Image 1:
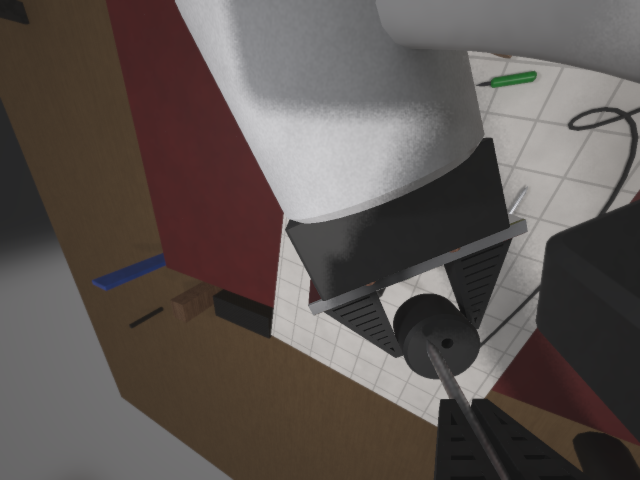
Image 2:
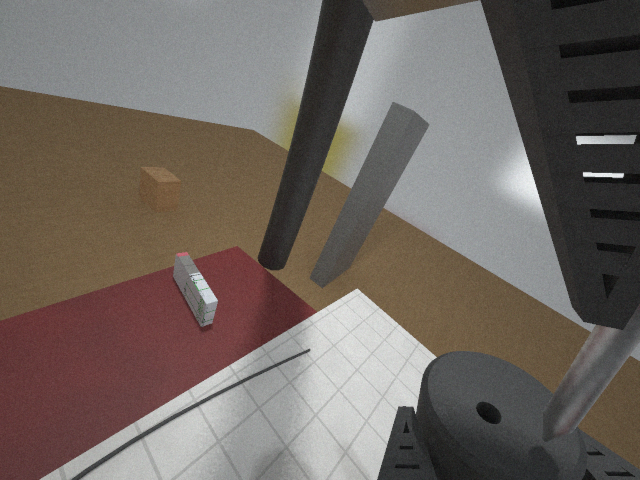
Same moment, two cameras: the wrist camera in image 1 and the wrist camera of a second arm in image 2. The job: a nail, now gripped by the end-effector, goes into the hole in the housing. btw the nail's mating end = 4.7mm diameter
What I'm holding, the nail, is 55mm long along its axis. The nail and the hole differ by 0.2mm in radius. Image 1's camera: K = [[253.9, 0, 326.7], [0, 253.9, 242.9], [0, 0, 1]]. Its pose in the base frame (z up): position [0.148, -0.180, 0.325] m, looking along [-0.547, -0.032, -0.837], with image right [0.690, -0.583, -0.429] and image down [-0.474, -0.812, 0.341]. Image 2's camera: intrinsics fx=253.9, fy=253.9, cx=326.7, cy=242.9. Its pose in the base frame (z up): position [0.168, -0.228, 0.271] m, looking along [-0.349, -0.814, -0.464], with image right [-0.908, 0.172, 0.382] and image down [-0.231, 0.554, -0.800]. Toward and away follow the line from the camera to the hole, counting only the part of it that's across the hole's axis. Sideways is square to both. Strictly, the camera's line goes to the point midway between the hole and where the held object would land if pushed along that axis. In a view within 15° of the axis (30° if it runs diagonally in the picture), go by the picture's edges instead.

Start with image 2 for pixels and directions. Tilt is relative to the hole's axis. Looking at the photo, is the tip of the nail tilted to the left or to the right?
To the left.
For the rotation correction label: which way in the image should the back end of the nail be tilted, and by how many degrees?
Left, 2°
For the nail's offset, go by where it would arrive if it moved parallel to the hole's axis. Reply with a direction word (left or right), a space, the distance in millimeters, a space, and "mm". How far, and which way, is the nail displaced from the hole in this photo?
right 10 mm
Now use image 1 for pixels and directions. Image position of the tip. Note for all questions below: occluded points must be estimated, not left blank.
(427, 340)
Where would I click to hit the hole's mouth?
(447, 343)
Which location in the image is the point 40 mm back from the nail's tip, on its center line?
(475, 432)
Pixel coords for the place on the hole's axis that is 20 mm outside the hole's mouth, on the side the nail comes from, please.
(472, 379)
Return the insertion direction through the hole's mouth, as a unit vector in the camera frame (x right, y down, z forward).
[0.02, -0.26, 0.97]
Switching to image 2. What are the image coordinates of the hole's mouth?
(488, 412)
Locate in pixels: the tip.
(544, 440)
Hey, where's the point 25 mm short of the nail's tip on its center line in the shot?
(602, 354)
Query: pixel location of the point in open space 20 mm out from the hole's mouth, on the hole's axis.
(511, 349)
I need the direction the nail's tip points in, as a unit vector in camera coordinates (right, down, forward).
[0.01, 0.90, 0.44]
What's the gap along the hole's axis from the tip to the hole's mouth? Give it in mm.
2 mm
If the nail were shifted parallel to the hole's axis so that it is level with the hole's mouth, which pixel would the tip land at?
(542, 444)
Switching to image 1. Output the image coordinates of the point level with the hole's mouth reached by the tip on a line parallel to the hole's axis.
(425, 337)
